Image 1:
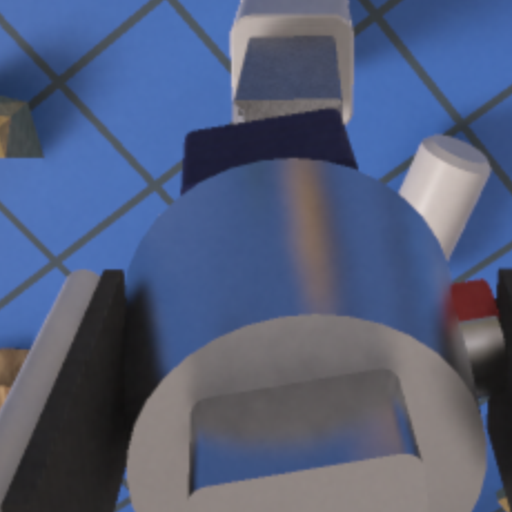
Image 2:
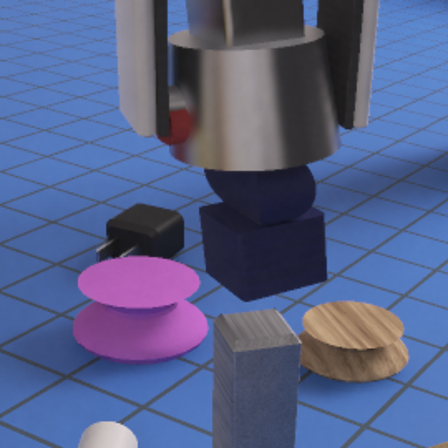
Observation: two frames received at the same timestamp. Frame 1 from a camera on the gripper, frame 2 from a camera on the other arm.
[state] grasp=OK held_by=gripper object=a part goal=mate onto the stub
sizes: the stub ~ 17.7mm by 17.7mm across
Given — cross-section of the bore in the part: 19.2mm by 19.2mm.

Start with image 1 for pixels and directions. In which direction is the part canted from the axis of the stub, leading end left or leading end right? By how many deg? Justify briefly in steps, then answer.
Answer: Leading end at (273, 187)
50 mm back along its center line: (304, 430)
If it were straight, that would be at (254, 400)
The difference has a component of 51.6 px right
At about 10.41 px/mm, that's 51.6 / 10.41 = 5.0 mm
Its rear end leans asin(5.0 / 50) = 6° that way, so its leading end points left
Final answer: left, 6°
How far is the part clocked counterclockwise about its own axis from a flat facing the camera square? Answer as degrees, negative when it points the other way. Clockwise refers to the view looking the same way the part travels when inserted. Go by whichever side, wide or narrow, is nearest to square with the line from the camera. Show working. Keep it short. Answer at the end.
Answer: Across its leading end, its midline runs from (197, 200) to (349, 175)
Square to the camera, that would run from (196, 197) to (349, 178)
So it's rolled about 3° counterclockwise
Final answer: 3
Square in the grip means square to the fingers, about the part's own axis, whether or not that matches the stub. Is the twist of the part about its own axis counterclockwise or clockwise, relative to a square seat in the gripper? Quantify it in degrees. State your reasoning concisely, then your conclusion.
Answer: Across its leading end, its midline runs from (197, 200) to (349, 175)
Square in the fingers, that would run from (196, 191) to (350, 184)
So it's rolled about 8° counterclockwise
Final answer: counterclockwise, 8°
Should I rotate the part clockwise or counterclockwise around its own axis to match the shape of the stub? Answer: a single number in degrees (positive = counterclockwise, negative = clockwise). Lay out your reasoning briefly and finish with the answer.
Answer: Across its leading end, its midline runs from (197, 200) to (349, 175)
Matched to the stub, that would run from (196, 191) to (350, 184)
So it's rolled about 8° counterclockwise
Final answer: -8
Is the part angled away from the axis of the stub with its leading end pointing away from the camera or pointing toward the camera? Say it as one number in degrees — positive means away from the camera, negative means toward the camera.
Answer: -4
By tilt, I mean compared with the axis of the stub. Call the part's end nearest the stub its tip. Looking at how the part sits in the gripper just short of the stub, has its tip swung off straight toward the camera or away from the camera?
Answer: Its tip has swung 4° toward the camera.
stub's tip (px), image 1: (288, 155)
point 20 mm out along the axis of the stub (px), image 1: (285, 208)
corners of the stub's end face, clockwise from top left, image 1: (238, 110), (336, 109), (336, 199), (241, 200)
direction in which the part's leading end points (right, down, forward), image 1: [-0.08, -0.42, 0.91]
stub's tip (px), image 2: (257, 323)
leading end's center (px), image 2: (266, 276)
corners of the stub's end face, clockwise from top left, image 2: (217, 313), (276, 306), (297, 334), (236, 342)
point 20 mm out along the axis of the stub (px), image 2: (259, 249)
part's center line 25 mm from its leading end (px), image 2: (257, 175)
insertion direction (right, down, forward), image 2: [-0.09, 0.85, 0.53]
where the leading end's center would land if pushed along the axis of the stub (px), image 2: (264, 323)
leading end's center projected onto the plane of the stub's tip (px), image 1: (276, 155)
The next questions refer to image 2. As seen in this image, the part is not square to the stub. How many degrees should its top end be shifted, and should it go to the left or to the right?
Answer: 7 degrees, to the right
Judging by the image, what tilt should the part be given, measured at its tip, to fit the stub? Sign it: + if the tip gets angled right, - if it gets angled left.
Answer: -7°
